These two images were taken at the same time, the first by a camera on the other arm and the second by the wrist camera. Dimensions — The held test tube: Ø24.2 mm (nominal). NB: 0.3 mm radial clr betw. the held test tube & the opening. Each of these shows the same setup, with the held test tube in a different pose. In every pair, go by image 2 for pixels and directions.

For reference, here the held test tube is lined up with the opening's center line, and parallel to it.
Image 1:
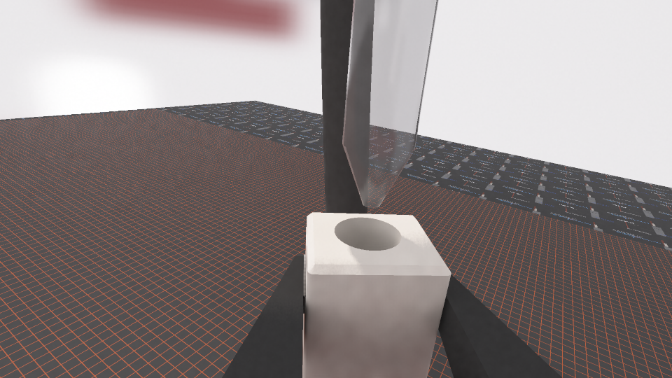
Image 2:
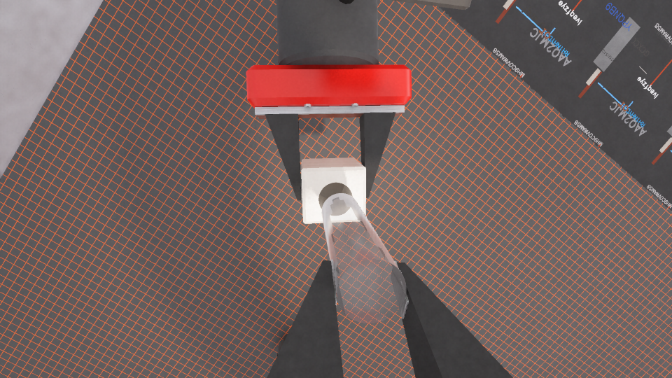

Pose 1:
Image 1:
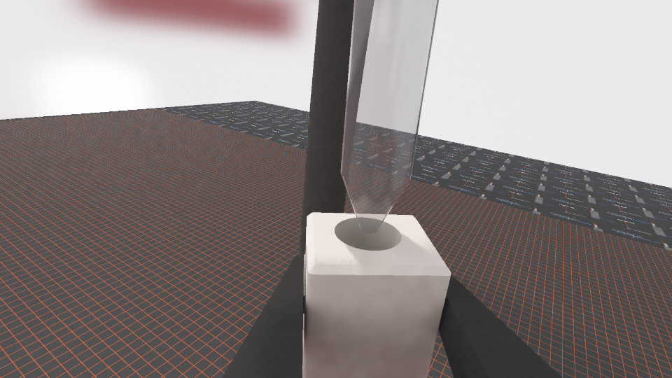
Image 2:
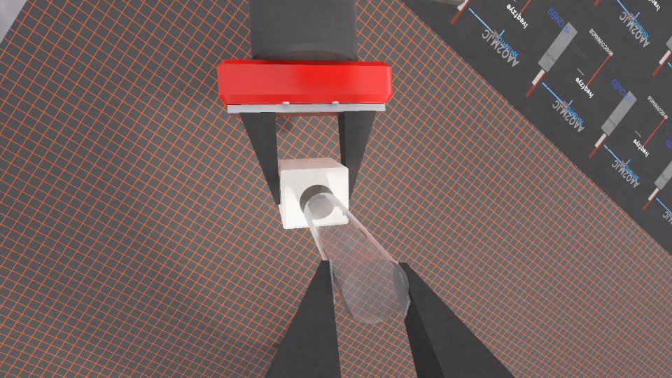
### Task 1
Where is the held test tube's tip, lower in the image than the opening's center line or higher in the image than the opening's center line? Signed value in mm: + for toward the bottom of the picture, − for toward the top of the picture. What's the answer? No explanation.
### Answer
0.1
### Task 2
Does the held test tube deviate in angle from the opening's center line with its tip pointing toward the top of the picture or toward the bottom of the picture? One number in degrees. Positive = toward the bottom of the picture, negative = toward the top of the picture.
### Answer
0
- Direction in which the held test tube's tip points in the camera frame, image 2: [-0.21, -0.21, 0.95]

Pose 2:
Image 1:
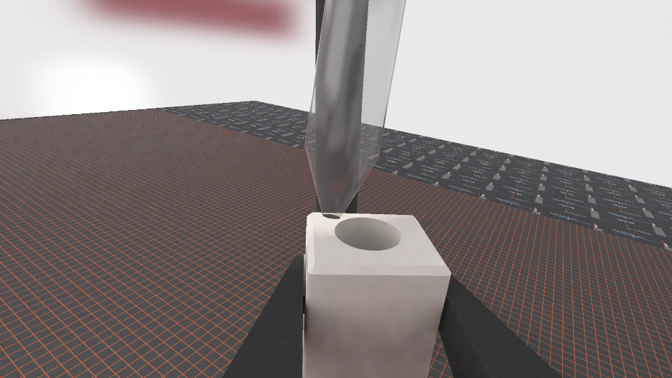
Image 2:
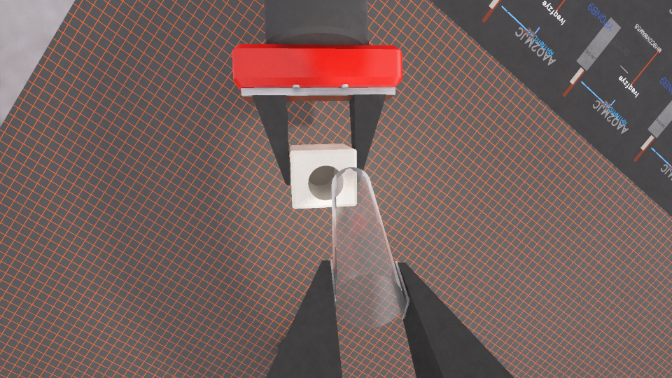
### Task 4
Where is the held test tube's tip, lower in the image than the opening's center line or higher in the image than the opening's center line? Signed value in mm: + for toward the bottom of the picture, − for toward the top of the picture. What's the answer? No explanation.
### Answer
-8.8
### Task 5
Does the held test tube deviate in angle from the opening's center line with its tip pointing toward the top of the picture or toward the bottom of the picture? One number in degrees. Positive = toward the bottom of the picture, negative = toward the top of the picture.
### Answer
-13
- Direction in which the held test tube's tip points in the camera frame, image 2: [-0.02, -0.41, 0.91]

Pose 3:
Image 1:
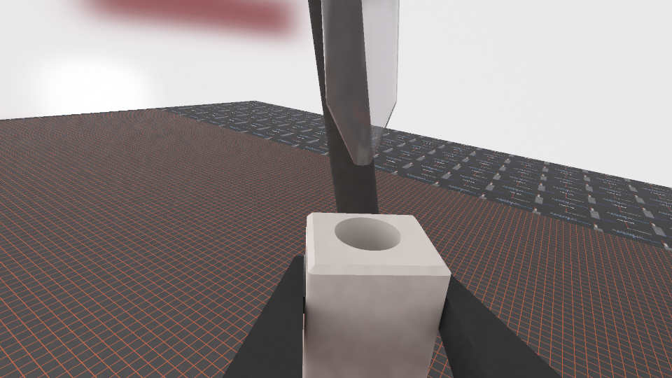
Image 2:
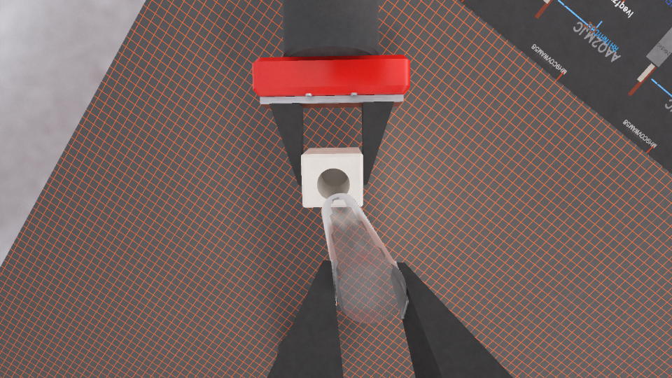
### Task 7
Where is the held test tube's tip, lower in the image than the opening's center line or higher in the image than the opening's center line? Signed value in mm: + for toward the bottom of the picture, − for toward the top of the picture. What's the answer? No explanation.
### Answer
8.4
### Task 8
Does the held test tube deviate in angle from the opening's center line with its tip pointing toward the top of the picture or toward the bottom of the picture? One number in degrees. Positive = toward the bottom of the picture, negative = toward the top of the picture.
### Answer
0
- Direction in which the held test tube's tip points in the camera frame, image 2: [-0.09, -0.21, 0.97]

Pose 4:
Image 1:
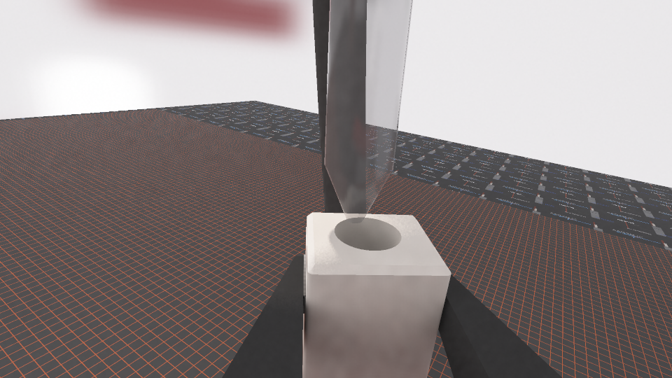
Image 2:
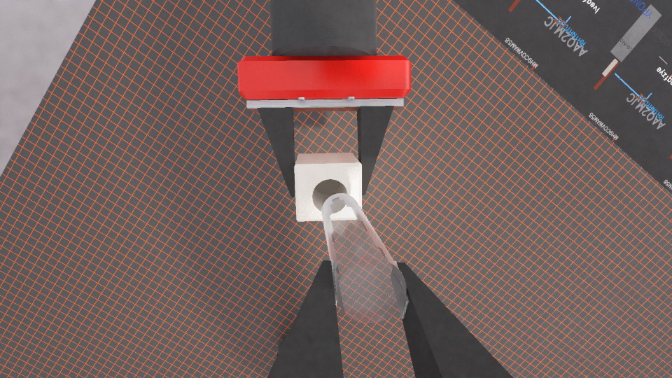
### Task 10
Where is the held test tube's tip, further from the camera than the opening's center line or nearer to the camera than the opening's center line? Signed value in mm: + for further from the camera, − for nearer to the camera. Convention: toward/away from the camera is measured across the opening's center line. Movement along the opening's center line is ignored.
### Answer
4.8
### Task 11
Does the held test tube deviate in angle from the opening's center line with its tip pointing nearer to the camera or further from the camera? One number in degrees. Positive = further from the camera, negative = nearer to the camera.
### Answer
1
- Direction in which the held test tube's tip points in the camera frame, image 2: [-0.09, -0.21, 0.97]
